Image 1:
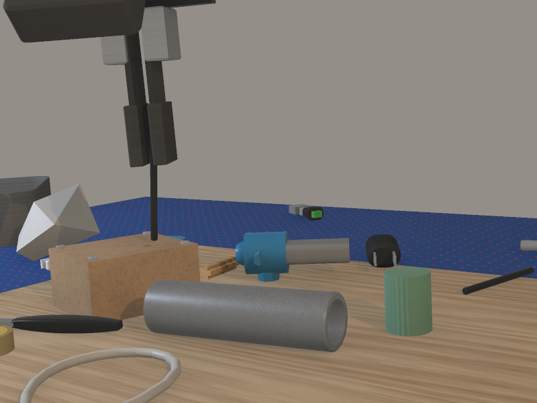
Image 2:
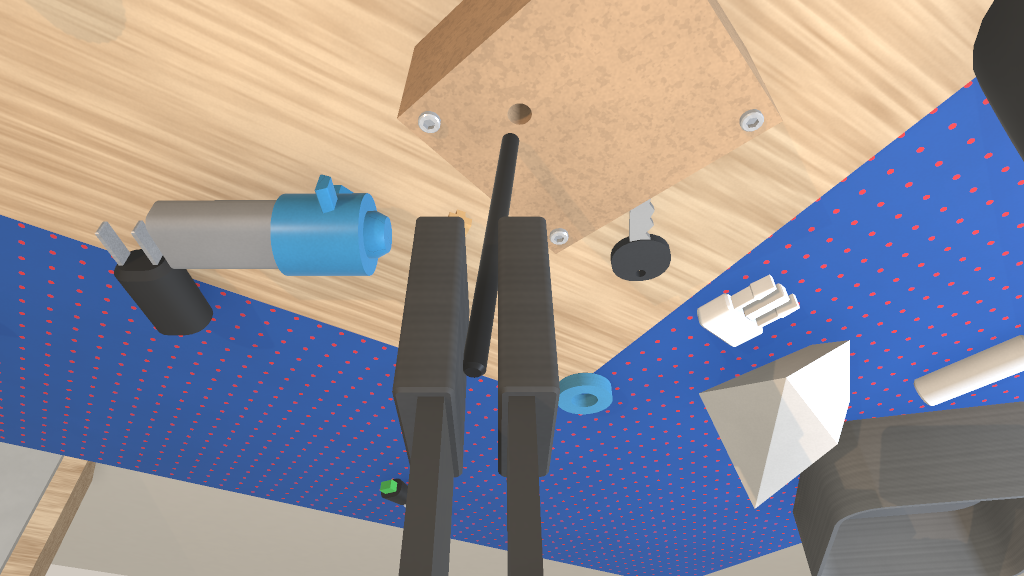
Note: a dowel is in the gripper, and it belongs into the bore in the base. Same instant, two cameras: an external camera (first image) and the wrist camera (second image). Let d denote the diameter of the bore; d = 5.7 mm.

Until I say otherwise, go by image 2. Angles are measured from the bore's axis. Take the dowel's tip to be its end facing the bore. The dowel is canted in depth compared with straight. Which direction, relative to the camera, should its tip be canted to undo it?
Toward the camera
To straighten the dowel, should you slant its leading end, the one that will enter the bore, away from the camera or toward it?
toward
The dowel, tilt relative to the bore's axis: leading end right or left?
Right
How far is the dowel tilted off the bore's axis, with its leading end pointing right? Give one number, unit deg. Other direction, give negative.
4
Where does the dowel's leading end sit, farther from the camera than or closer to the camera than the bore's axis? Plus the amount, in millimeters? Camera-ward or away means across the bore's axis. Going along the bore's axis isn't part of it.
5.5 mm farther
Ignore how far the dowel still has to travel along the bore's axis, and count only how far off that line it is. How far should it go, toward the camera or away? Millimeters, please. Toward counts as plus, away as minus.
+5.5 mm
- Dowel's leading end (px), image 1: (154, 240)
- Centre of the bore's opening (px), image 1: (148, 245)
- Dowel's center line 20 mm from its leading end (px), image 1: (153, 207)
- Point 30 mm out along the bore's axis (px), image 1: (144, 195)
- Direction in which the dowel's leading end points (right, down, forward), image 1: [-0.02, 0.98, 0.17]
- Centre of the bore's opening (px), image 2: (519, 114)
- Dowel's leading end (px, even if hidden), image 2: (510, 139)
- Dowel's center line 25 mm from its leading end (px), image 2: (500, 205)
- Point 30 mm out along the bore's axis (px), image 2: (519, 197)
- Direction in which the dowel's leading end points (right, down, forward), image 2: [0.09, -0.73, 0.68]
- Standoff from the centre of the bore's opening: 2.0 mm
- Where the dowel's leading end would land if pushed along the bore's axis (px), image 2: (511, 134)
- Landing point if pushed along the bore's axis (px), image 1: (154, 243)
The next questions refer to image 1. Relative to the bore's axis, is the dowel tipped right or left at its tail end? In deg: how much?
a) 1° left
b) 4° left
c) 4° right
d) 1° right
c
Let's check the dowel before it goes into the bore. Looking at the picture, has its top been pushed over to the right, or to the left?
Right
